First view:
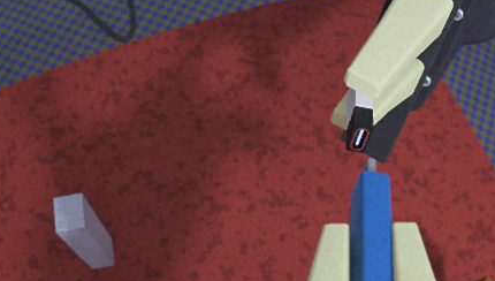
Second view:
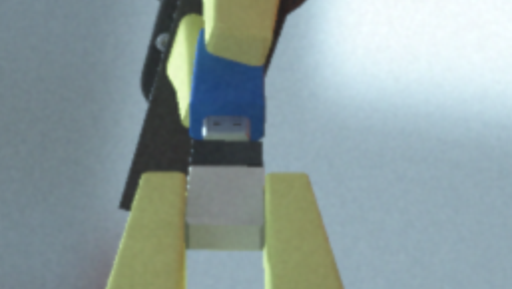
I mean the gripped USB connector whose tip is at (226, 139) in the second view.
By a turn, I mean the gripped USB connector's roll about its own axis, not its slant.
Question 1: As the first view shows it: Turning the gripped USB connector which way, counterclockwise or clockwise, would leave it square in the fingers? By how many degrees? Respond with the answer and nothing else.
16 degrees counterclockwise

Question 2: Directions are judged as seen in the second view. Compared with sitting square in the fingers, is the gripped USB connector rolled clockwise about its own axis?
no

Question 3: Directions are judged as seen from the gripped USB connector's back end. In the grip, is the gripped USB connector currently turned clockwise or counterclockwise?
clockwise

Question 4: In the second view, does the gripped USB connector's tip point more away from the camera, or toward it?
toward

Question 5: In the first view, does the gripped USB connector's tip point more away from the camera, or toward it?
away

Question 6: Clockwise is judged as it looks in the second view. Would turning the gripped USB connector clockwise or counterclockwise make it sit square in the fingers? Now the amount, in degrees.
16 degrees clockwise
